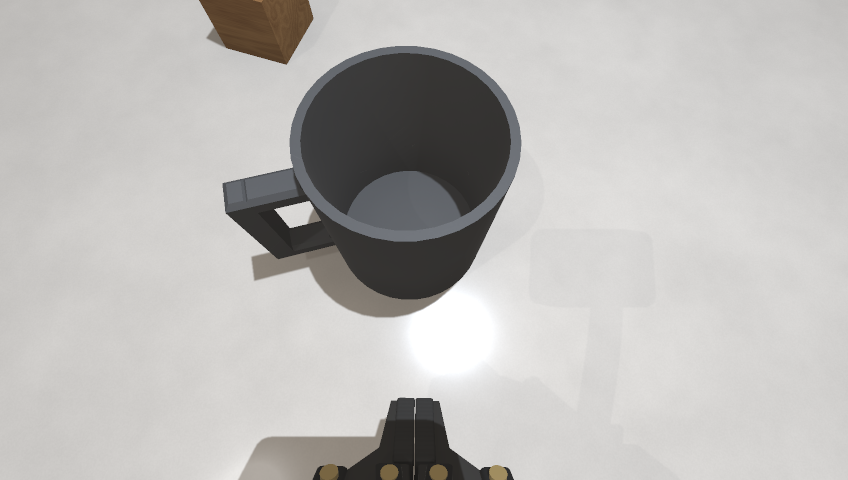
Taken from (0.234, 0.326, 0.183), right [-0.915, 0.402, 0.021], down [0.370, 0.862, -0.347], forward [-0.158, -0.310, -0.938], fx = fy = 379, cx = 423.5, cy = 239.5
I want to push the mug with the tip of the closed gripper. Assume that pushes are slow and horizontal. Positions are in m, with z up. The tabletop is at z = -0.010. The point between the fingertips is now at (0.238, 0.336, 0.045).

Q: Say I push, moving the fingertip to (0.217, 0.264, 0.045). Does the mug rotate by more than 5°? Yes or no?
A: No

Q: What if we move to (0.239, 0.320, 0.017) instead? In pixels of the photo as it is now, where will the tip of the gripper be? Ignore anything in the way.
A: (397, 371)

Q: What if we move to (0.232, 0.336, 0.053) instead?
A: (432, 412)

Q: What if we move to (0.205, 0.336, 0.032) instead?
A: (497, 374)
